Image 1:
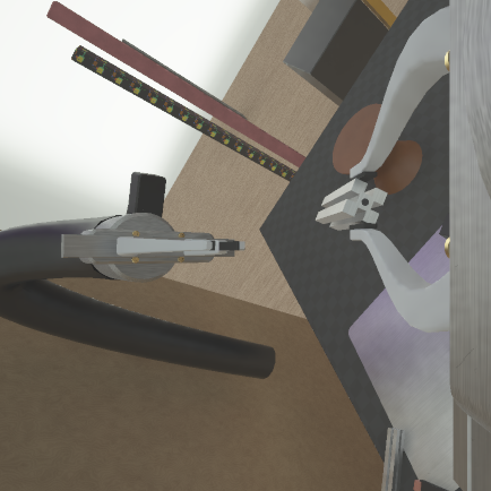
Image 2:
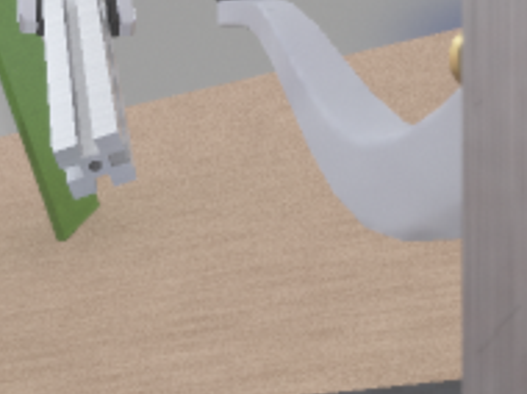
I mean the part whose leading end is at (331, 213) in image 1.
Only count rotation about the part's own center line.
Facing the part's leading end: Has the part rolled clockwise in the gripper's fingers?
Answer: No
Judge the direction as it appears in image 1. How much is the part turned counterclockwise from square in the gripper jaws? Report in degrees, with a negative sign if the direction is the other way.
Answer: -23
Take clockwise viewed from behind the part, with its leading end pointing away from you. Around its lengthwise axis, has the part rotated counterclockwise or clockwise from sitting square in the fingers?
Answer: Clockwise
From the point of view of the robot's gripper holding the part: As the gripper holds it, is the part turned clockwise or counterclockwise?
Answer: Clockwise
